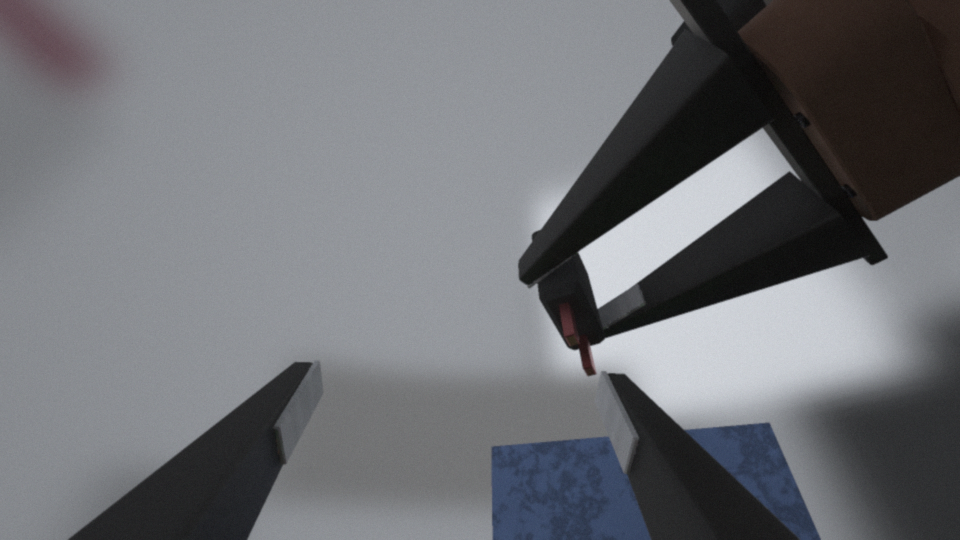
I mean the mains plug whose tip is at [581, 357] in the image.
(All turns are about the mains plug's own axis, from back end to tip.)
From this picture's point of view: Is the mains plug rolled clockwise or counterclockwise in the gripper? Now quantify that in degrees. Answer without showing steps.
clockwise, 22°
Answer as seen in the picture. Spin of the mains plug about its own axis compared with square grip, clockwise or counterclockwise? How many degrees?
clockwise, 22°
